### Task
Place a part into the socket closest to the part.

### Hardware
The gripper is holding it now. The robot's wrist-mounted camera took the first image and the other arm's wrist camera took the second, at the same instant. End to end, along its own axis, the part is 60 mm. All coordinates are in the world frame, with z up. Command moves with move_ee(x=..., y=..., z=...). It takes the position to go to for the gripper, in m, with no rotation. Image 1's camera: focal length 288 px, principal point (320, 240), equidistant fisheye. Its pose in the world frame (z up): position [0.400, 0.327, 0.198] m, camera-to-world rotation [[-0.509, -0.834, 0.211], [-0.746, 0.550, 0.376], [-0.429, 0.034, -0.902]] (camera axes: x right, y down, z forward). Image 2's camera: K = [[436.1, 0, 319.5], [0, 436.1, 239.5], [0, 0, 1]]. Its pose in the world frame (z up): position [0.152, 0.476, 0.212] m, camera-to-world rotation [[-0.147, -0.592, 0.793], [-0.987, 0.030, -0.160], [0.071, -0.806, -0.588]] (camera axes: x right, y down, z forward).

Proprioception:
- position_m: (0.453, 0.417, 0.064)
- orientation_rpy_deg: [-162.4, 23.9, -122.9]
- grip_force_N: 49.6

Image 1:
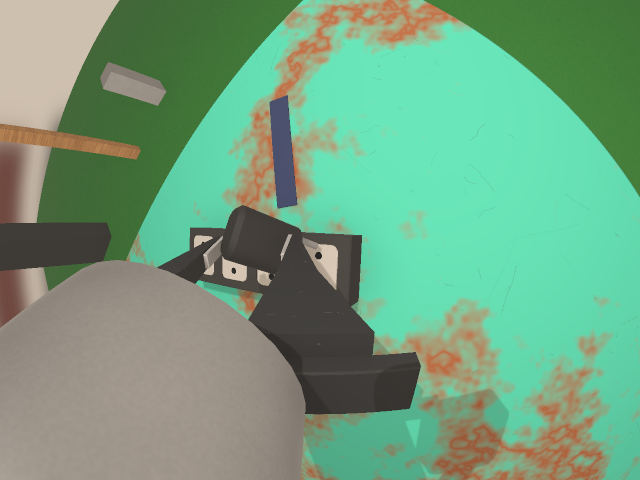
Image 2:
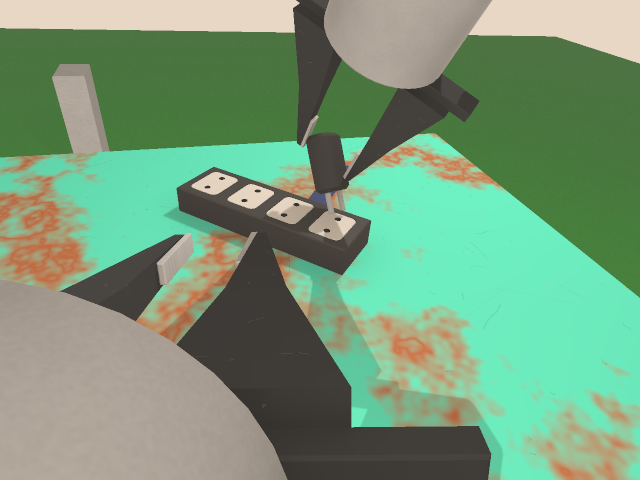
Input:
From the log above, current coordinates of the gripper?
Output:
(0.453, 0.417, 0.064)
